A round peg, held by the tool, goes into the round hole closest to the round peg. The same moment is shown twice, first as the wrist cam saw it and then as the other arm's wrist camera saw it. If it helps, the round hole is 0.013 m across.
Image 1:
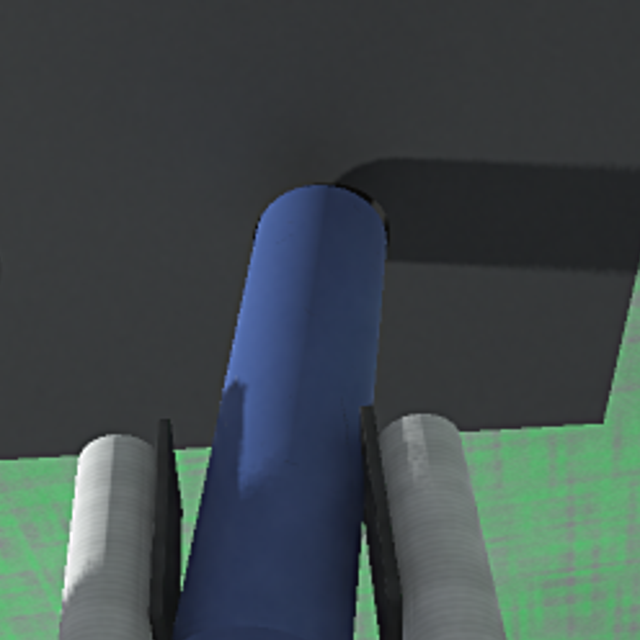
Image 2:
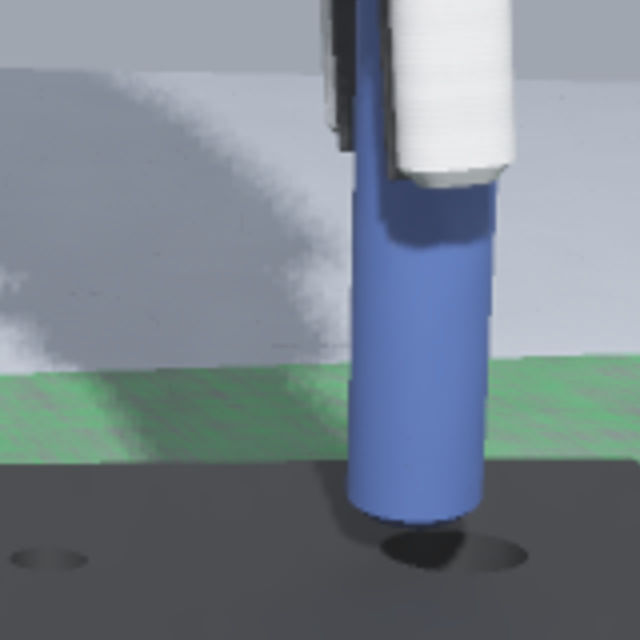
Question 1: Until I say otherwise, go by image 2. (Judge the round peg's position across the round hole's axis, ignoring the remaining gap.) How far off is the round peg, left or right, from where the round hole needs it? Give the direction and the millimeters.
3.7 mm left

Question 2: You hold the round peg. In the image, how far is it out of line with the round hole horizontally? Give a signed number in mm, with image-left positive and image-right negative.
+3.7 mm

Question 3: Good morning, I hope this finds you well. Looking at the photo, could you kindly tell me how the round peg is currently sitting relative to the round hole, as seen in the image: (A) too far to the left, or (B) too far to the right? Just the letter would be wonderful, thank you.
A

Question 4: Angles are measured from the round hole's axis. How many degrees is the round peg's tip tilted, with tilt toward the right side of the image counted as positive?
1.5°

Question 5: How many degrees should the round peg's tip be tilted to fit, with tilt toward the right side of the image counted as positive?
-1.5°

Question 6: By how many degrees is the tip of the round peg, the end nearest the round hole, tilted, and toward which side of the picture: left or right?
1.5° to the right

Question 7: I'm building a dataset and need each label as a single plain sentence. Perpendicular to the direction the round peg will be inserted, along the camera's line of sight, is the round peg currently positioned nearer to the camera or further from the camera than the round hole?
It is positioned nearer to the camera.

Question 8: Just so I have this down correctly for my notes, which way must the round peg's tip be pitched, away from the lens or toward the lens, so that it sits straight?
Toward

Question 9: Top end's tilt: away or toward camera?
toward

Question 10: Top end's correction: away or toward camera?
away
